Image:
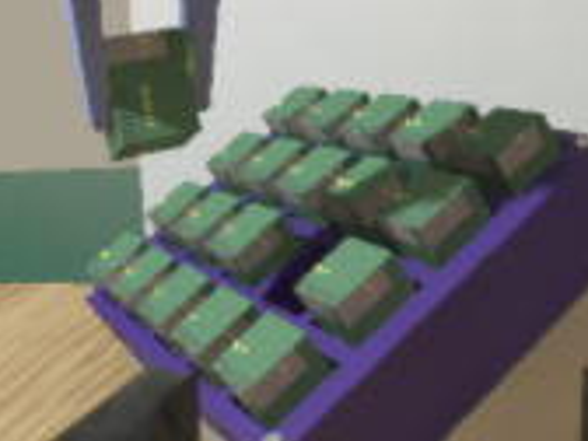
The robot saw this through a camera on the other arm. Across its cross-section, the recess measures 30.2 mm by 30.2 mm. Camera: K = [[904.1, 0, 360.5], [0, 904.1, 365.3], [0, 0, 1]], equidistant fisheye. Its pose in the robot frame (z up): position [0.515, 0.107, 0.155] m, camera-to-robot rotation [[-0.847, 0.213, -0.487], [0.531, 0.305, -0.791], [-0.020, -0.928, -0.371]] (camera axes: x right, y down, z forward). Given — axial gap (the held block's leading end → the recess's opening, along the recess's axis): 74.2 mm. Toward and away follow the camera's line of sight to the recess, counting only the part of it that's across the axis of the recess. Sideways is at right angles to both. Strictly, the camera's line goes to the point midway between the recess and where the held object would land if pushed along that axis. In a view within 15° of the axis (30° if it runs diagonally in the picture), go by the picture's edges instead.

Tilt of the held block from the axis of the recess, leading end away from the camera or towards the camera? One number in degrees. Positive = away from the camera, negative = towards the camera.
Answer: -28
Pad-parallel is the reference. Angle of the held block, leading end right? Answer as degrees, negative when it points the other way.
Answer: 0
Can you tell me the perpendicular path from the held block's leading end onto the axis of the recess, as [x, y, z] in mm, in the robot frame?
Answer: [-14.1, -2.6, 9.1]
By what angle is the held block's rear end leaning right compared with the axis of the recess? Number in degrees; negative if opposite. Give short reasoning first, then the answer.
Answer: Leading end at [155, 146]
30 mm back along its center line: [135, 56]
If it were straight, that would be at [99, 71]
The difference has a component of 37.3 px right
At about 3.27 px/mm, that's 37.3 / 3.27 = 11.4 mm
Its rear end leans asin(11.4 / 30) = 22° that way, so its leading end points left
So: +22
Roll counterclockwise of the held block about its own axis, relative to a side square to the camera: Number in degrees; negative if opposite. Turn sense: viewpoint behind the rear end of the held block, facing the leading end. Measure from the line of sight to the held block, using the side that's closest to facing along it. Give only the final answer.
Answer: +14
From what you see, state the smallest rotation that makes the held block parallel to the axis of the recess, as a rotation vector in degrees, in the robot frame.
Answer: [-17, 29, 11]
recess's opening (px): [309, 278]
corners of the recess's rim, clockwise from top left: [259, 296], [318, 242], [362, 259], [298, 318]
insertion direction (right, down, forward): [0.47, 0.67, 0.58]
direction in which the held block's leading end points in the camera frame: [0.23, 0.97, 0.12]
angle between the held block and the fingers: 35°
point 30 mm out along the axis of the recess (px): [264, 215]
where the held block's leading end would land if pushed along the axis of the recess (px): [278, 312]
